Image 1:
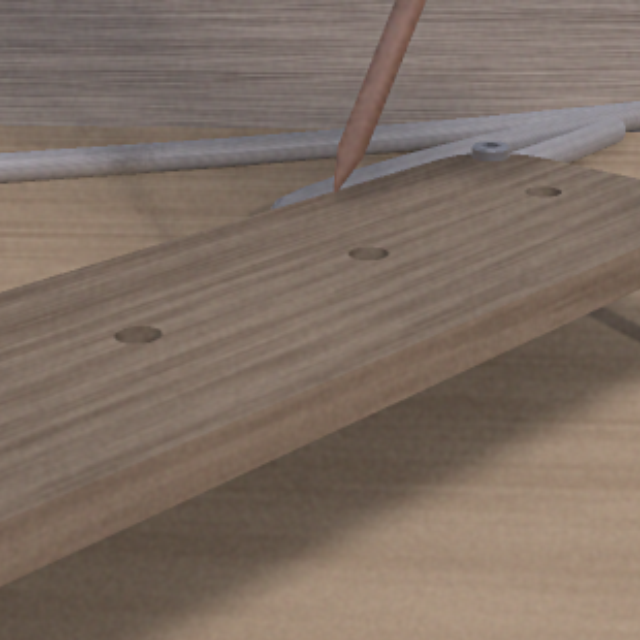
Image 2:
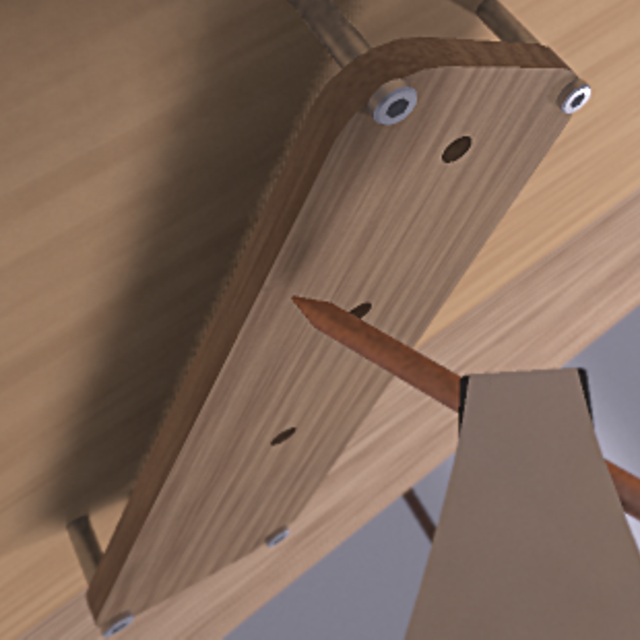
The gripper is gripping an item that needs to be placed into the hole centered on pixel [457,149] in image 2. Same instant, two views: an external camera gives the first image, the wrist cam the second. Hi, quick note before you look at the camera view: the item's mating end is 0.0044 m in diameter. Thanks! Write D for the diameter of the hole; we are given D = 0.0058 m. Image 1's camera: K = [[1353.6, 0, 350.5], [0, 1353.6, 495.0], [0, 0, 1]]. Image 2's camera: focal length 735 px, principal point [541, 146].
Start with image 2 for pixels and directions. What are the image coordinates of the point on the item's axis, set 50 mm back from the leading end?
[574, 461]
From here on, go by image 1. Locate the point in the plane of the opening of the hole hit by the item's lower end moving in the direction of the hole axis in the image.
[334, 203]
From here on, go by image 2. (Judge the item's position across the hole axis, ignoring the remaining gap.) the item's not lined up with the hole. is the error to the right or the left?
to the left
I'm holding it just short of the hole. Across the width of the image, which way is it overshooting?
To the left.
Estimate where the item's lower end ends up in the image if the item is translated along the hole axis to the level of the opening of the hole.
[287, 288]
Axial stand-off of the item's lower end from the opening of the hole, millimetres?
2 mm
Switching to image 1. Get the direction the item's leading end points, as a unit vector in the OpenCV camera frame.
[-0.38, 0.87, 0.32]
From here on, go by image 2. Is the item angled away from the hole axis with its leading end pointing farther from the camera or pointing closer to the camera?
Farther
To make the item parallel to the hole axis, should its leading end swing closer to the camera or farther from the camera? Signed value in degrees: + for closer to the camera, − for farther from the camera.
8
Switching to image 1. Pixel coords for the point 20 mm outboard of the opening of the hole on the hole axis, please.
[551, 63]
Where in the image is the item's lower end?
[334, 191]
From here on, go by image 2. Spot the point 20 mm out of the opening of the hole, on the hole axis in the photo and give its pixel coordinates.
[532, 240]
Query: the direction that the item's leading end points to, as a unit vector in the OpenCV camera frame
[-0.85, -0.33, 0.41]
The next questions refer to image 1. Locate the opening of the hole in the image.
[543, 191]
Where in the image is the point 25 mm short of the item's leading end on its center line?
[396, 35]
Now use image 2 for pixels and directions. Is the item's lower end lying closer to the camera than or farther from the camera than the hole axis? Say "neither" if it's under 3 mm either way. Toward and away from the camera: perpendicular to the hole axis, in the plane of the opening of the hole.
Farther
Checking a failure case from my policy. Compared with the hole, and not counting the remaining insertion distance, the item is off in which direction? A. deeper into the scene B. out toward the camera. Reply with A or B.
A
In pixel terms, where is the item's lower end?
[292, 297]
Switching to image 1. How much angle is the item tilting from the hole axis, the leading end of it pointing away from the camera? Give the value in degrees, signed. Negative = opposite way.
-10
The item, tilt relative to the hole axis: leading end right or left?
Left
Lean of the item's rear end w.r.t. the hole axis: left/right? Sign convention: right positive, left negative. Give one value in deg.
22
